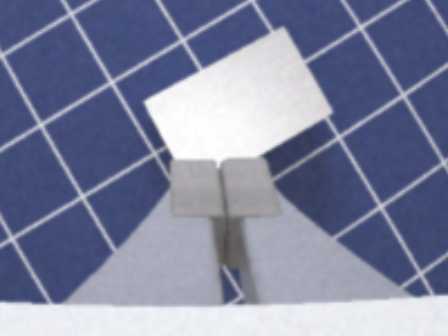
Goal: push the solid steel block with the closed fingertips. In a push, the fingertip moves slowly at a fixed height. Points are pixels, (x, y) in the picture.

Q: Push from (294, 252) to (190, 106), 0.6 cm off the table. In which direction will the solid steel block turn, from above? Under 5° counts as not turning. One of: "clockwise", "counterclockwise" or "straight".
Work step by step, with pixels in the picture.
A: In the picture, it goes mostly up.
The center of mass is at (236, 111).
The push's line passes left of the center of mass.
Pushing up, left of the center of mass, turns it clockwise.
Answer: clockwise
